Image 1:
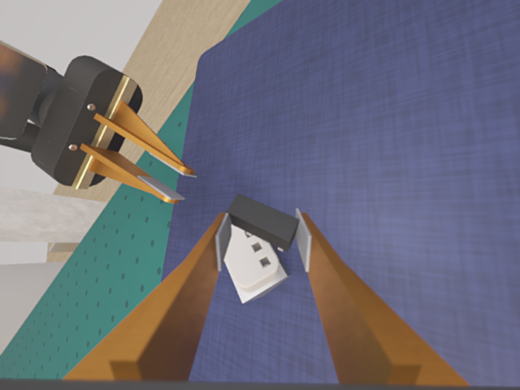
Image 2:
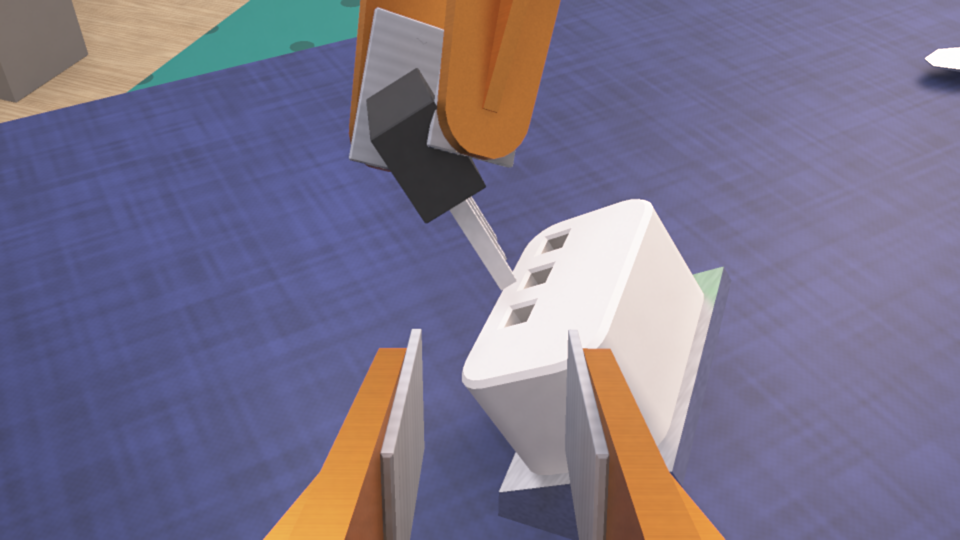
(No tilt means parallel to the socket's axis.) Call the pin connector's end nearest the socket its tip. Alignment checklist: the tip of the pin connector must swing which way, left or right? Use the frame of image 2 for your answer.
right

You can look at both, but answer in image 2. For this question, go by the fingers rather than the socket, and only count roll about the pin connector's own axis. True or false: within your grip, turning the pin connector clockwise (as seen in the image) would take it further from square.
True

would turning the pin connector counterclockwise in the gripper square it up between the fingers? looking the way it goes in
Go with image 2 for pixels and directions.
yes

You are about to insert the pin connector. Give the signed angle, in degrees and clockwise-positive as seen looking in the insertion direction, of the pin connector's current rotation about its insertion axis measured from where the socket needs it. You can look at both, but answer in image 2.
-34°

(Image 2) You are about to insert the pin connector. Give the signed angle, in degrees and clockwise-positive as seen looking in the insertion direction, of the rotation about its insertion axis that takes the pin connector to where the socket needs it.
+34°

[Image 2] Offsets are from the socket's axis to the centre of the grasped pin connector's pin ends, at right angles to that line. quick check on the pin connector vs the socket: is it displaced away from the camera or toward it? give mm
away from the camera, 4.8 mm

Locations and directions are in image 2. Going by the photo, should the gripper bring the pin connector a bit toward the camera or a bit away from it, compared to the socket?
A bit toward the camera, 4.8 mm.

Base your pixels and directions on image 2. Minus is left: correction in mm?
4.7 mm
